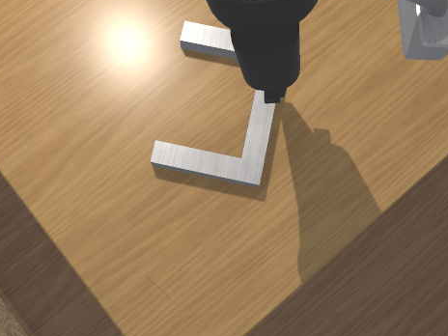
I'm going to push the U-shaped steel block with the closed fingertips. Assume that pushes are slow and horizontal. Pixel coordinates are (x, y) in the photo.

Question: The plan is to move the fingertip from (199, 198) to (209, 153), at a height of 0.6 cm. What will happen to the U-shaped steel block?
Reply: It slides along with almost no turn.
